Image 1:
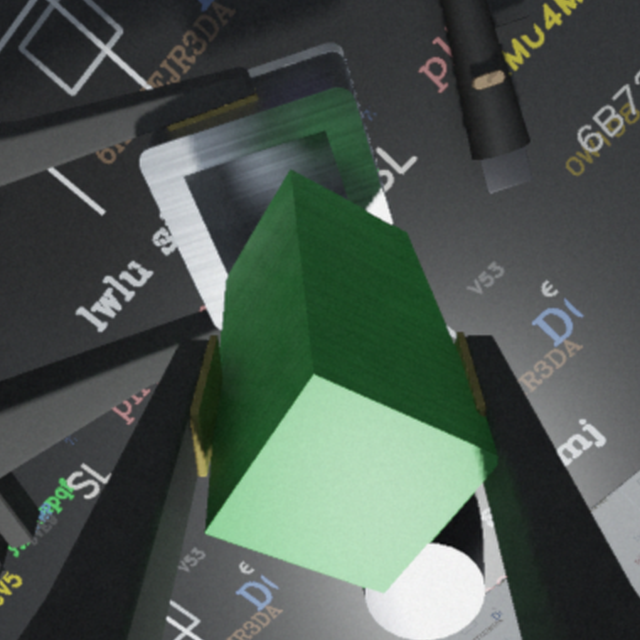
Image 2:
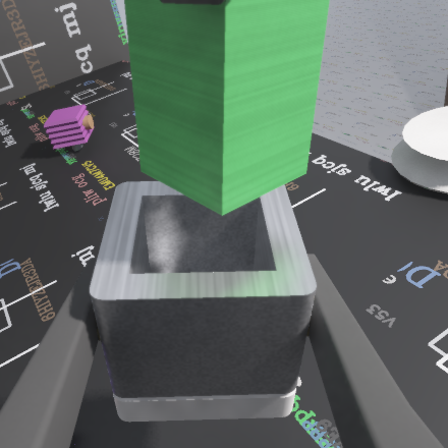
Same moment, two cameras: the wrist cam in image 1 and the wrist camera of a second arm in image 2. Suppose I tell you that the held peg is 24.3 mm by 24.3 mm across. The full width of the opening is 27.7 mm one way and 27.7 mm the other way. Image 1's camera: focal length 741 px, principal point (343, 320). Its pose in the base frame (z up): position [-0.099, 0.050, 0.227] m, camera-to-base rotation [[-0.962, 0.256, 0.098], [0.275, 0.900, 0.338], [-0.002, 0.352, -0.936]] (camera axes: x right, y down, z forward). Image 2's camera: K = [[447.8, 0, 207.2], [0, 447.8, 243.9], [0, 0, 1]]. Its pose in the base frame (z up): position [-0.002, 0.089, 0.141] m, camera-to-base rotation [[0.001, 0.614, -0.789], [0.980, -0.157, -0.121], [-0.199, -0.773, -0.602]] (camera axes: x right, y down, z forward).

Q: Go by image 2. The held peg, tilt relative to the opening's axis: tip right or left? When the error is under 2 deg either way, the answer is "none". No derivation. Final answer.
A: none
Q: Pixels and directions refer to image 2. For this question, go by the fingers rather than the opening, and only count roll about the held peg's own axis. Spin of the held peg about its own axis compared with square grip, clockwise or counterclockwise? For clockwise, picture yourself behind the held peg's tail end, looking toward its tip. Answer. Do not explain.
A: Clockwise
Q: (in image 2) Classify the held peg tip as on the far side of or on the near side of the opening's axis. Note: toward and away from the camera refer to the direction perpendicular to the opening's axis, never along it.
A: Far side
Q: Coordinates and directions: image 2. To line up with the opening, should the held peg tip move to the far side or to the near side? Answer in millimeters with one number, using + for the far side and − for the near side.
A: -5.8
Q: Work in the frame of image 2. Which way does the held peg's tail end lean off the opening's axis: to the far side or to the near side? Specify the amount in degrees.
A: Far side, 3 deg
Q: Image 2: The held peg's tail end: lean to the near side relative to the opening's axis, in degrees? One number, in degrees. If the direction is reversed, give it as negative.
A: -3
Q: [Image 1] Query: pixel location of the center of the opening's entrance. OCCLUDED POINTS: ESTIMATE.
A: (279, 220)
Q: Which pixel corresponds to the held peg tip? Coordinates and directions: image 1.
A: (315, 256)
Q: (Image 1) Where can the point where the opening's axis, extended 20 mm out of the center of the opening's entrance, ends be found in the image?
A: (276, 267)
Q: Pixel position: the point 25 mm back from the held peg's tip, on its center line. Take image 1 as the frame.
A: (326, 326)
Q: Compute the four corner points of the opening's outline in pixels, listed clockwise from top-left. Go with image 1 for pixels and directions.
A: (182, 176), (325, 130), (368, 260), (238, 299)
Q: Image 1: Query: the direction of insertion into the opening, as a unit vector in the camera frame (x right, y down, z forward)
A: [-0.05, -0.52, 0.85]
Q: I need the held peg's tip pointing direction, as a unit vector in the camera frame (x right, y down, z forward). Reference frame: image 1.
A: [-0.10, -0.51, 0.86]
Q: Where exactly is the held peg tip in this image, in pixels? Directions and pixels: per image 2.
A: (223, 172)
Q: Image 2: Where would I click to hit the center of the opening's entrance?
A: (201, 228)
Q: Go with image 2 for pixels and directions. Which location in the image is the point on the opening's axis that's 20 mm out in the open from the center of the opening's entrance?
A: (200, 141)
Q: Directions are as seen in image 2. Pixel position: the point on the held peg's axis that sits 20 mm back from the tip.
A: (224, 72)
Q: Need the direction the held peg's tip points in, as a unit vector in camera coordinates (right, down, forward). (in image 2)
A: [0.00, 0.82, 0.57]
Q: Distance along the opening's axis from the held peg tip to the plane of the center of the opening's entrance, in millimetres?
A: 10.3 mm
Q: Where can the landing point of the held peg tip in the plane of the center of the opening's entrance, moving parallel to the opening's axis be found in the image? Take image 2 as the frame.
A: (222, 213)
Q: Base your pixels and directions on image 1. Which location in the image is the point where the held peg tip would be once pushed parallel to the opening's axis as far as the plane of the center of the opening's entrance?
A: (314, 232)
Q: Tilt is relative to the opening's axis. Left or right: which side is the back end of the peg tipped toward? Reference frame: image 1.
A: Right
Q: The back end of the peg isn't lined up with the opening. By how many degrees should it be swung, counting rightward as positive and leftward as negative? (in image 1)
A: -3°
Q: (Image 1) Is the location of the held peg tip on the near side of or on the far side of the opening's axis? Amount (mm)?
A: Far side, 2.5 mm
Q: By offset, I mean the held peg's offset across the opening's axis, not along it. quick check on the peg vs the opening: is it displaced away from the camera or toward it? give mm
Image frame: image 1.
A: away from the camera, 2.5 mm
